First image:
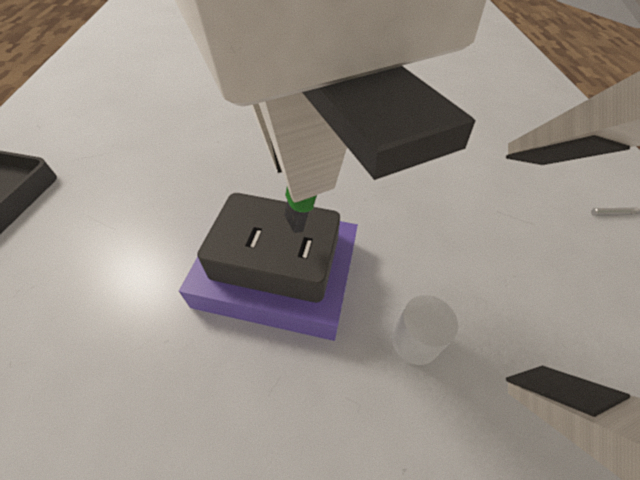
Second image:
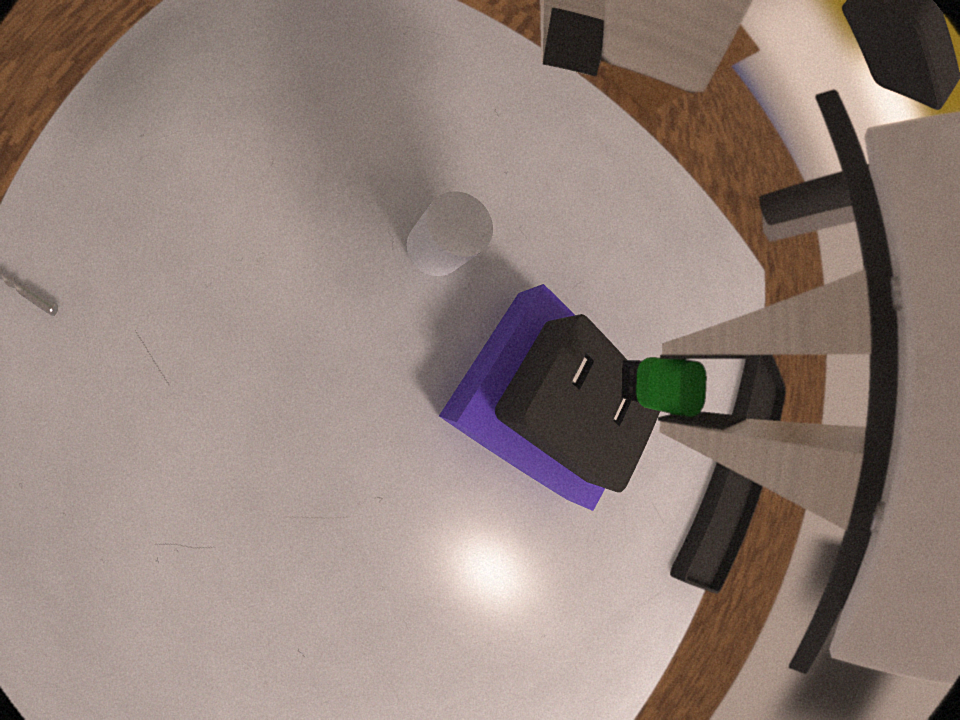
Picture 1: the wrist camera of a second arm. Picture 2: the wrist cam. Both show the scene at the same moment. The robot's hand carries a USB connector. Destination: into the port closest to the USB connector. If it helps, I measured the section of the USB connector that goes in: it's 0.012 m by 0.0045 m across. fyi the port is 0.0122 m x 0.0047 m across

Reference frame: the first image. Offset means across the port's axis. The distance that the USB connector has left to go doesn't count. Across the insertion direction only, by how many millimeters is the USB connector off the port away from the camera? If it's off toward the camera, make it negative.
+1.1 mm
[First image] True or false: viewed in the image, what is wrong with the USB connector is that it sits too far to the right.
False
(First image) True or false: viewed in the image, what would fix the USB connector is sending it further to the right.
True
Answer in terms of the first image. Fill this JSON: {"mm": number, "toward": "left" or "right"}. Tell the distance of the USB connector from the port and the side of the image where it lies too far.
{"mm": 4.9, "toward": "left"}
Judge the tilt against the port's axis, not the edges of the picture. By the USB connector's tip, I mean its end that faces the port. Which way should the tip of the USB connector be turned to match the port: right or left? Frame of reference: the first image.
Right
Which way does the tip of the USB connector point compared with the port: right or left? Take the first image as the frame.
Left
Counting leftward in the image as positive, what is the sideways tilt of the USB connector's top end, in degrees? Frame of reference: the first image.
-13°
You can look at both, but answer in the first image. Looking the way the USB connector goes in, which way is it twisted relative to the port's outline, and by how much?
Counterclockwise, 36°
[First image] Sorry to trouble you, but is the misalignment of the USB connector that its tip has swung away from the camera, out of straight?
No
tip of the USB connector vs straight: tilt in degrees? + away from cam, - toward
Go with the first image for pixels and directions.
-9°
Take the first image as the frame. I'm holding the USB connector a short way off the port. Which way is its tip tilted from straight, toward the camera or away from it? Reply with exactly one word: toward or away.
toward
